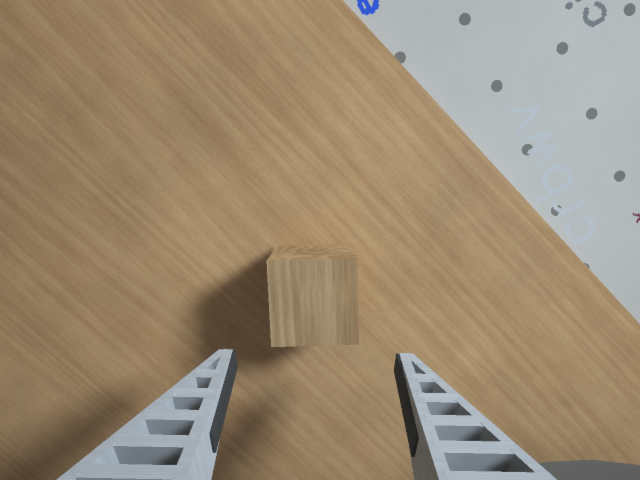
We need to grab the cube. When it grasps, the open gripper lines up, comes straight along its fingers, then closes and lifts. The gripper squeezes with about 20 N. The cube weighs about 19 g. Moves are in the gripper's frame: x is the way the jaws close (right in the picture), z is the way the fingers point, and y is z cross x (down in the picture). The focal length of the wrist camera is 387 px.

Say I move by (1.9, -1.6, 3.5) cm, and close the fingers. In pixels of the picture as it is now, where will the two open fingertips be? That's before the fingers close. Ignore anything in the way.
(299, 264) and (433, 267)

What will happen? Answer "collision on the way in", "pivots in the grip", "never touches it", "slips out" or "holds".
collision on the way in

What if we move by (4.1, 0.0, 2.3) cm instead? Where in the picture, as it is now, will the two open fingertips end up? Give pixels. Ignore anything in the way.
(354, 315) and (490, 318)

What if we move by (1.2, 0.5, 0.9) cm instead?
(276, 351) and (422, 354)

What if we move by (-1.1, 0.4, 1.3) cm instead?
(215, 339) and (358, 342)

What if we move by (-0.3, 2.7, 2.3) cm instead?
(246, 364) and (371, 367)

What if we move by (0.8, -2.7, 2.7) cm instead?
(268, 248) and (414, 251)

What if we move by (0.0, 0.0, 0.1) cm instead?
(237, 356) and (394, 359)
